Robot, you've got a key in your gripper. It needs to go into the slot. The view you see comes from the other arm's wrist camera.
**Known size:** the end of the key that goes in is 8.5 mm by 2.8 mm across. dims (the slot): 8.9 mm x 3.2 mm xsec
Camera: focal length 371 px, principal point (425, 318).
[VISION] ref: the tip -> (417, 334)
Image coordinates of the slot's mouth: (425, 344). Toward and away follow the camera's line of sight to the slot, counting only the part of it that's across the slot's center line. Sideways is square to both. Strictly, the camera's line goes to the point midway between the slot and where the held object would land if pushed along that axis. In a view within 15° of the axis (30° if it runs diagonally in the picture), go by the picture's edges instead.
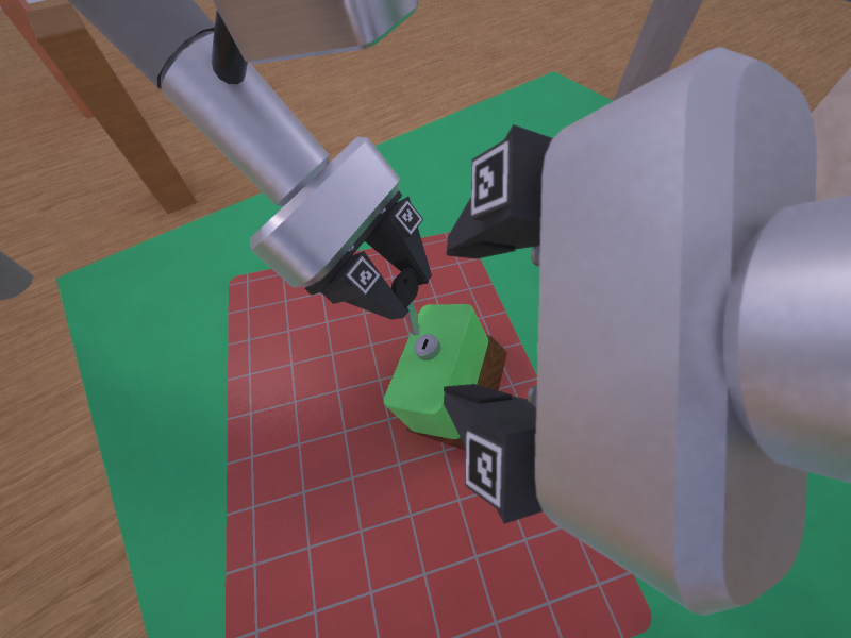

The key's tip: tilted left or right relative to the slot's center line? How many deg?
left, 14.9°
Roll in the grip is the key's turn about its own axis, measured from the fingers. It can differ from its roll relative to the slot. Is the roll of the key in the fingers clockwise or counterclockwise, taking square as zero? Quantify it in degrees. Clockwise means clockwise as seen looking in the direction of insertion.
Can't tell exactly from this view: probably between 3.0° clockwise and 27.0° counterclockwise. I'd look again from closer, or from another side.
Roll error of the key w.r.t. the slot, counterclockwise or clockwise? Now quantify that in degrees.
Hard to tell from this view: somewhere between 24.0° clockwise and 7.0° counterclockwise. I'd look again from closer, or from another side.
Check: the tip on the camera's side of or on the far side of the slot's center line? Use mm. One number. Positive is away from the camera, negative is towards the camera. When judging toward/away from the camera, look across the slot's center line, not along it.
3.9
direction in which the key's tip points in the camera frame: [0.18, 0.73, 0.66]
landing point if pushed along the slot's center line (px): (422, 341)
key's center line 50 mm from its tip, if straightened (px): (385, 289)
